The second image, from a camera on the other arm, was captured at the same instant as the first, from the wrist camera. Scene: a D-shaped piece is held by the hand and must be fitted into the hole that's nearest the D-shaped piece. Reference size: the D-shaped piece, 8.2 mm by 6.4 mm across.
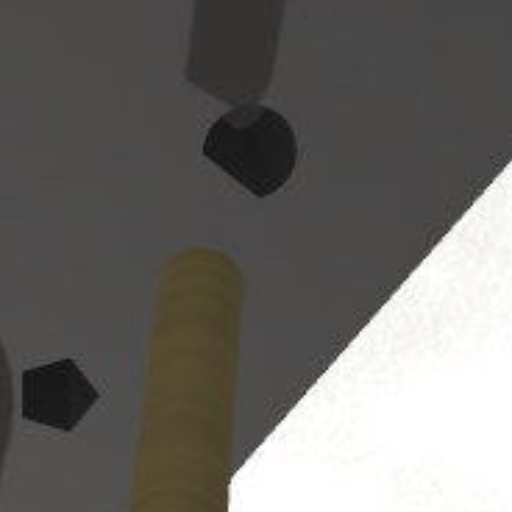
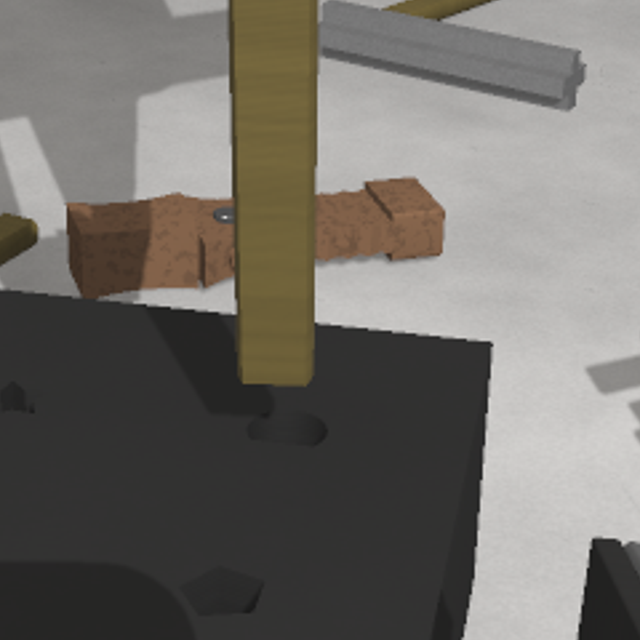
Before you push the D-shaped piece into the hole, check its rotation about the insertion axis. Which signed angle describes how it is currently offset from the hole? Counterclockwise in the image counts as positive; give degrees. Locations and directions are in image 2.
+8°
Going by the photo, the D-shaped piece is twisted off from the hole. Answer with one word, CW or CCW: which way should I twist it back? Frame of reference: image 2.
CW
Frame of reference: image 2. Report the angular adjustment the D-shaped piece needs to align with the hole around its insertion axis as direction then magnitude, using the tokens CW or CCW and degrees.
CW 8
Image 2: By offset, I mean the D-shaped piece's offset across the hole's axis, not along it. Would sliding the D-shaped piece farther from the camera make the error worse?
No
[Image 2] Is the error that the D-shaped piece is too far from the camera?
No
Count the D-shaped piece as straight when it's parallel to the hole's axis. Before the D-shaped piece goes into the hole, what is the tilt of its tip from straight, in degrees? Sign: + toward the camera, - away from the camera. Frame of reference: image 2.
-15°
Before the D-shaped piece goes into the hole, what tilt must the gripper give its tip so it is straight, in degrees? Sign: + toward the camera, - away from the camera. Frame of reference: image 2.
+15°
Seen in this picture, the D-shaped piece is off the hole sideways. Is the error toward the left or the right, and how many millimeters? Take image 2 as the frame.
Toward the left, 1.4 mm
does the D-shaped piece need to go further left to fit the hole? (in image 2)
no
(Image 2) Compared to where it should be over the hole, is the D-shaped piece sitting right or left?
left
